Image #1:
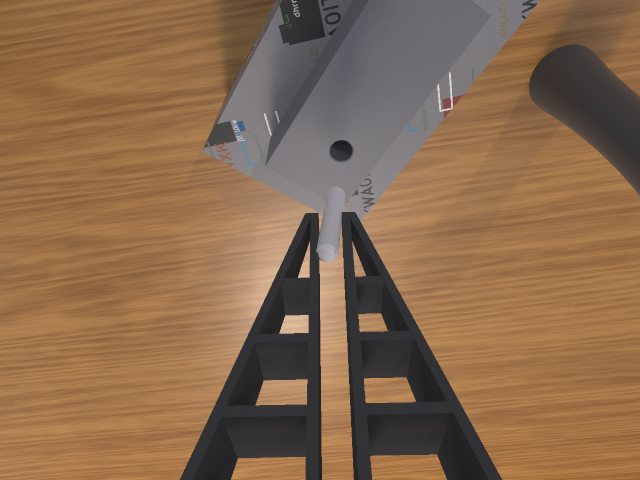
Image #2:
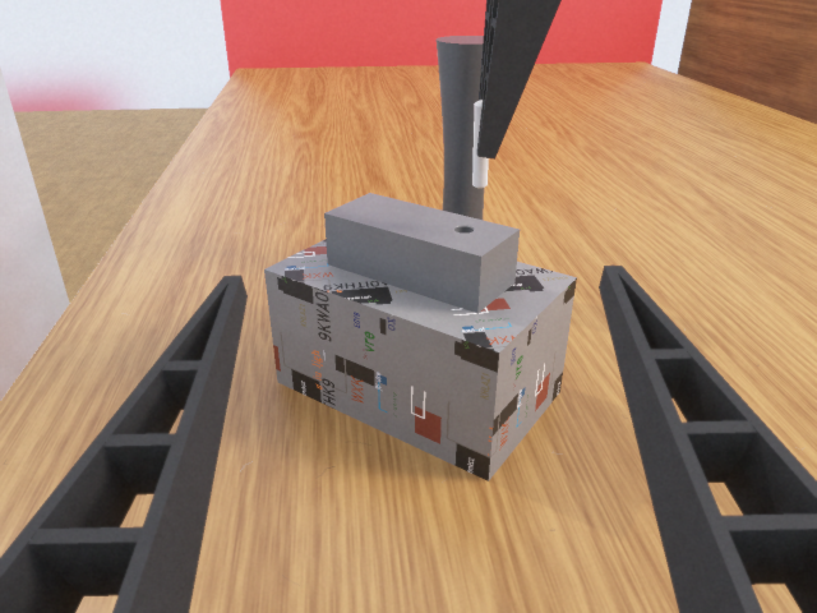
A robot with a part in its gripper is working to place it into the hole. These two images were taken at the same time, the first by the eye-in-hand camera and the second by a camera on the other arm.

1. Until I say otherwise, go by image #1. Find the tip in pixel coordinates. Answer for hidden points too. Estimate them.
[336, 193]
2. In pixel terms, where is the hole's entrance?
[341, 151]
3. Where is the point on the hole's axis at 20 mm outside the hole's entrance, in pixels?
[344, 187]
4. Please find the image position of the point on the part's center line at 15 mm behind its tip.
[331, 224]
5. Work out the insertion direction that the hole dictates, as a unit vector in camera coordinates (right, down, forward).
[0.00, -0.59, 0.80]
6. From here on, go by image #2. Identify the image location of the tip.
[479, 185]
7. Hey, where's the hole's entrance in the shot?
[463, 229]
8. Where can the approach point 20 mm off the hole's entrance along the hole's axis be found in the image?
[466, 171]
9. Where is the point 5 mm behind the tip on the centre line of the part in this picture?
[480, 171]
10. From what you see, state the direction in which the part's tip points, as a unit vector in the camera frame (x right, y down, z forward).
[0.03, 0.82, 0.58]
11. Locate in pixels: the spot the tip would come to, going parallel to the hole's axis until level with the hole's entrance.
[477, 231]
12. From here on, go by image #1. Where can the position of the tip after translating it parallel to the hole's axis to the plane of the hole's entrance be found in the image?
[334, 165]
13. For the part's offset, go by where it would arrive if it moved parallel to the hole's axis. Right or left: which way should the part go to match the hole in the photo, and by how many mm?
Right, 2.1 mm
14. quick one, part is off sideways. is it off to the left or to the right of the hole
to the left
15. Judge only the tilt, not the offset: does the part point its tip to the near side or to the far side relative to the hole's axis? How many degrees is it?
far side, 2 degrees
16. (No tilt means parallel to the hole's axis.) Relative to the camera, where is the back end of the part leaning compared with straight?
Toward the camera
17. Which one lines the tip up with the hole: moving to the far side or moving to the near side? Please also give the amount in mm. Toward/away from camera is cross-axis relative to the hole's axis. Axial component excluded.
near side, 4.2 mm
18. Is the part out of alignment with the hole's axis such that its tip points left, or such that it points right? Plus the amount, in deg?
right, 6 degrees
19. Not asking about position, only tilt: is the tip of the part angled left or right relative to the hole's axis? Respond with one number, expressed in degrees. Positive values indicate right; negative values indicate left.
6
